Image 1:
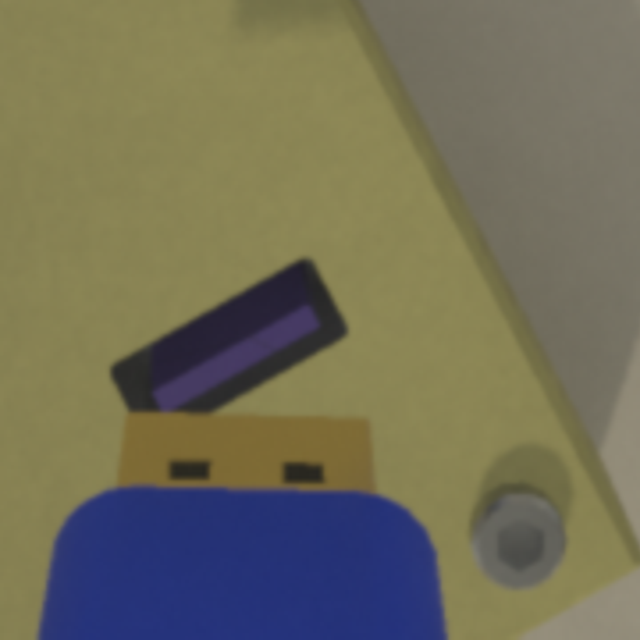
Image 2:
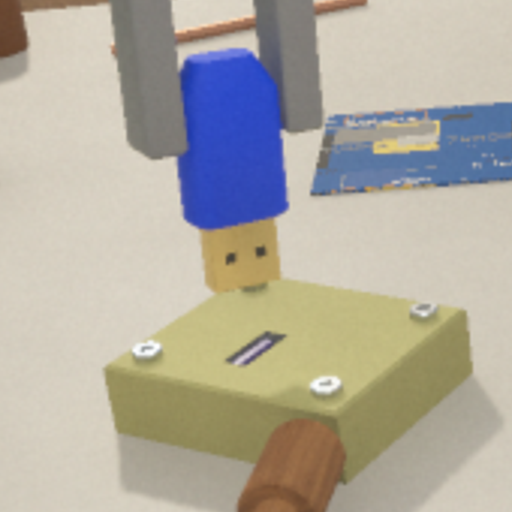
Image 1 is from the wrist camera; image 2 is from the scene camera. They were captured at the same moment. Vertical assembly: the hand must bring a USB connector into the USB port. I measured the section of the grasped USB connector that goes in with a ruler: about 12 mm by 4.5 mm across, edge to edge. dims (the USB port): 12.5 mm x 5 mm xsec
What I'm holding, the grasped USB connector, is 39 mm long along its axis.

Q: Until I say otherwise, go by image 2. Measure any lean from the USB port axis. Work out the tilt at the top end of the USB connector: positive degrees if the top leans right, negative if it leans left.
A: +3°
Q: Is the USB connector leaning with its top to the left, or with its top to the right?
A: Top to the right
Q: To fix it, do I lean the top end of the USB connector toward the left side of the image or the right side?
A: Left side
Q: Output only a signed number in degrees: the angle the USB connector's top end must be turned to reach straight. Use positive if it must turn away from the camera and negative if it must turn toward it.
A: -3
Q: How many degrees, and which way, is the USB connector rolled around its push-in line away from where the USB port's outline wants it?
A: 29° clockwise.
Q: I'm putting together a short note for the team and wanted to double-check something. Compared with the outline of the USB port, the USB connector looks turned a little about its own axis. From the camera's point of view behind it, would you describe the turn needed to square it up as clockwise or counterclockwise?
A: Counterclockwise
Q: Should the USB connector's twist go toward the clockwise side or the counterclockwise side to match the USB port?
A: counterclockwise
